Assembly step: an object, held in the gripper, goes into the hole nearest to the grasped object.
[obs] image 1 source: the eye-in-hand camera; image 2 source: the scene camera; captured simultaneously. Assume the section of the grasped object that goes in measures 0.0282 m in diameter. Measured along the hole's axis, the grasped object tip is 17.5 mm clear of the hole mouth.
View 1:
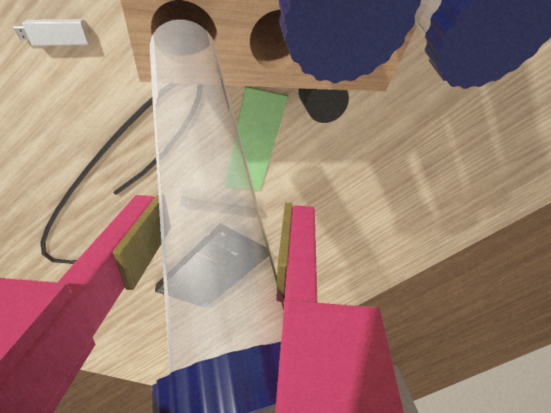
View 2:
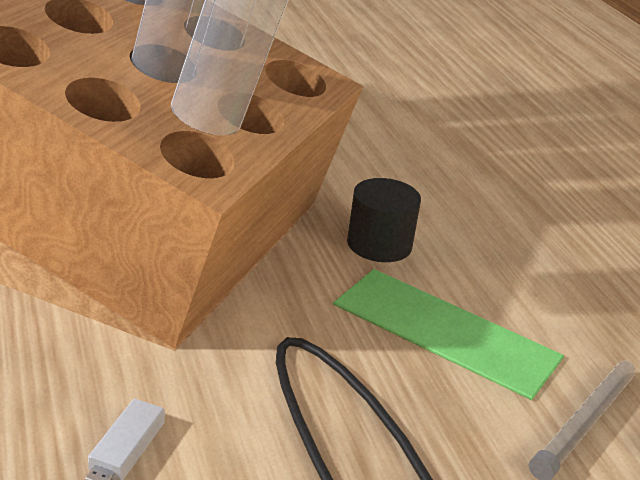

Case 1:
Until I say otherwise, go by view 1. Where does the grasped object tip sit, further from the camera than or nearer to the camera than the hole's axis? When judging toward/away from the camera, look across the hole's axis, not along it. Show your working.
View 1: tip at [184, 52], hole at [185, 35]
View 2: tip at [205, 117], hole at [197, 154]
Let g be the gap along the axis, d the offset away from view 1's camera, and s the offset to the right in view 1
s ≈ -0.3 mm
In view 1 it looks 6.7 mm out along the axis: 0.46 g + 0.89 d = 6.7
In view 2 it looks 14.7 mm out along the axis: 0.82 g - 0.26 d + 0.5 s = 14.7
Solving: g = 17.6 mm, d = -1.6 mm
So: Nearer
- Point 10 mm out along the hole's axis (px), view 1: [184, 46]
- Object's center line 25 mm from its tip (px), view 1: [189, 86]
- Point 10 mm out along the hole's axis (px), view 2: [203, 134]
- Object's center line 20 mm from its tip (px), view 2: [221, 72]
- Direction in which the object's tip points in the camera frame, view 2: [-0.36, 0.78, 0.52]
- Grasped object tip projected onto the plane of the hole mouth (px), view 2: [194, 152]
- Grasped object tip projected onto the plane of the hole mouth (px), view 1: [184, 31]
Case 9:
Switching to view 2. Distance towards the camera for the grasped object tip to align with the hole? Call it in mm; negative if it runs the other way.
0.4
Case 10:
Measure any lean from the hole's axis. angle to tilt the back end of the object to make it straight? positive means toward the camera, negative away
+5°
